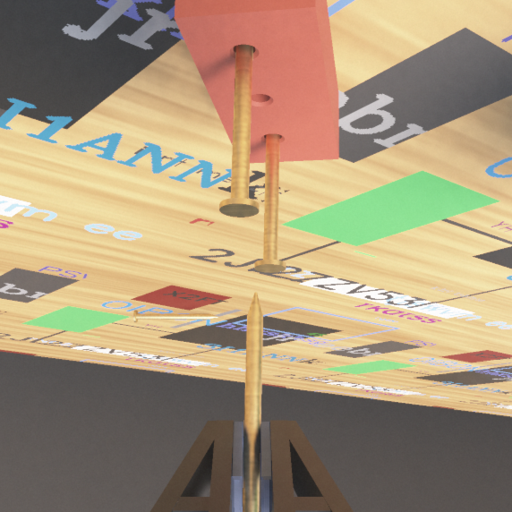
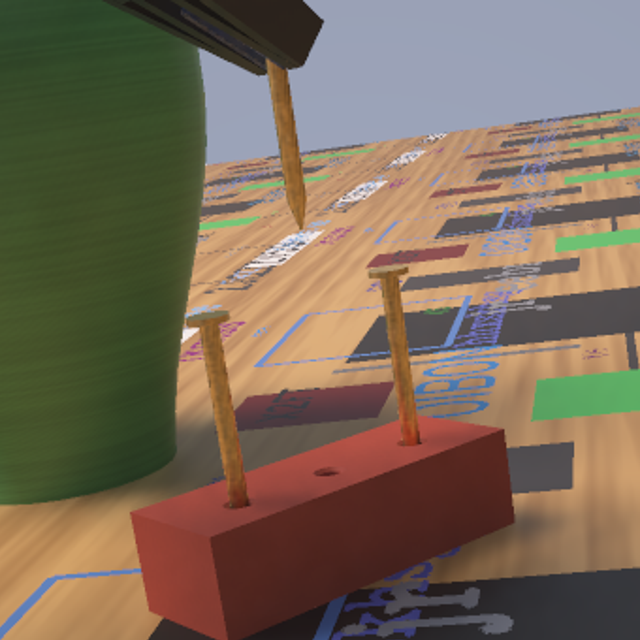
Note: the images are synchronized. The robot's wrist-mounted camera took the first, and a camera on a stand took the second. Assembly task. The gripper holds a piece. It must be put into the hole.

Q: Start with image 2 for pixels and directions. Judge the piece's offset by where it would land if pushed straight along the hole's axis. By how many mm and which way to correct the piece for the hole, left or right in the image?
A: 1.4 mm left
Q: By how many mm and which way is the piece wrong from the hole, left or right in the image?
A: 1.4 mm right
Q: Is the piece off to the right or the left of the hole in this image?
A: The right
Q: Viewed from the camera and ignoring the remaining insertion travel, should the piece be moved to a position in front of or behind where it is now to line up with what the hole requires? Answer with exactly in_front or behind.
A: in_front
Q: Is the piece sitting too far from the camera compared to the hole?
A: Yes
